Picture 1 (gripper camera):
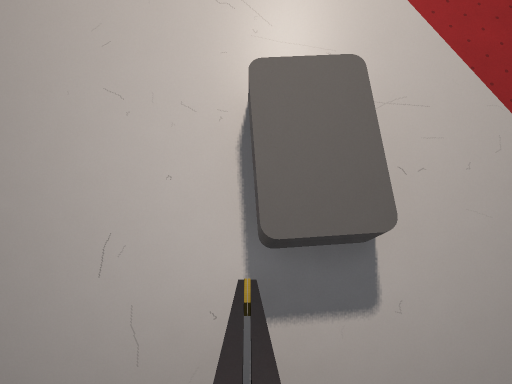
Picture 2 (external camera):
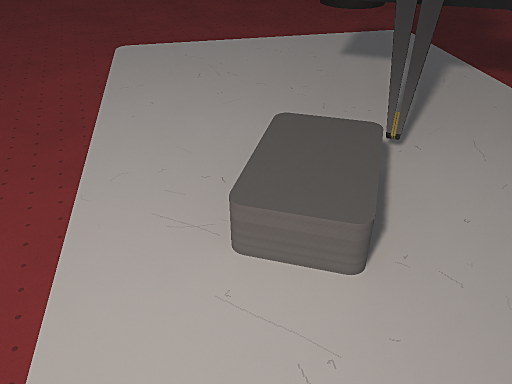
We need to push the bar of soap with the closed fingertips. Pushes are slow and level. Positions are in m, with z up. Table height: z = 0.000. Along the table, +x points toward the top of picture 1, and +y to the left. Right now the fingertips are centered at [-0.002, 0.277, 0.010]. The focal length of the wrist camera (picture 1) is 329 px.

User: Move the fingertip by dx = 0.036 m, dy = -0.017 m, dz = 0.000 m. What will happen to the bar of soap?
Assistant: It slides along with almost no turn.
